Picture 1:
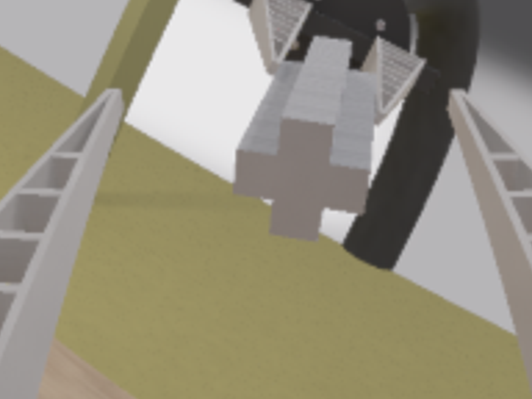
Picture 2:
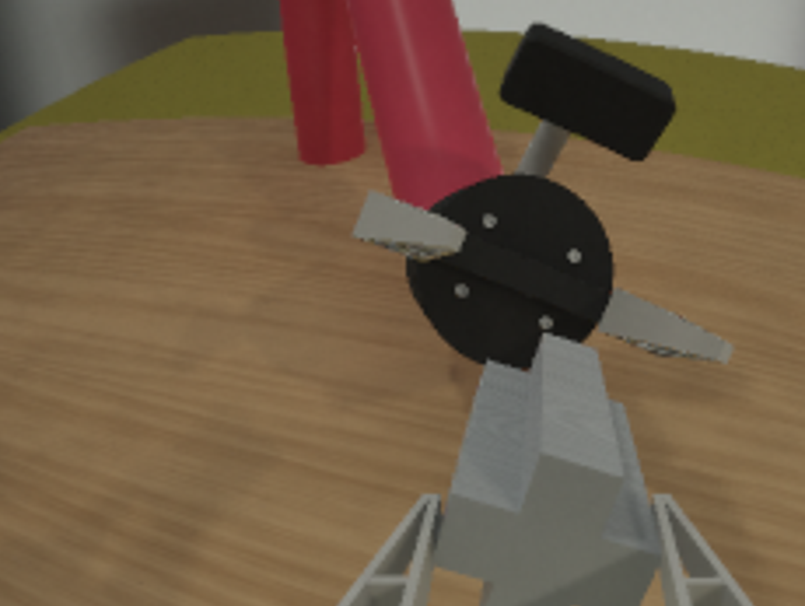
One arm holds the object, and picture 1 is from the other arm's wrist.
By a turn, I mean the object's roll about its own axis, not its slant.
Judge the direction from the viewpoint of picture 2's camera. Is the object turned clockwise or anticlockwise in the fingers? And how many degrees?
18.4 deg clockwise
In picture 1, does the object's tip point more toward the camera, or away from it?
toward
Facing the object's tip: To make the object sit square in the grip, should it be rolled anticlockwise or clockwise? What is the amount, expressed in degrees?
18.4 deg clockwise
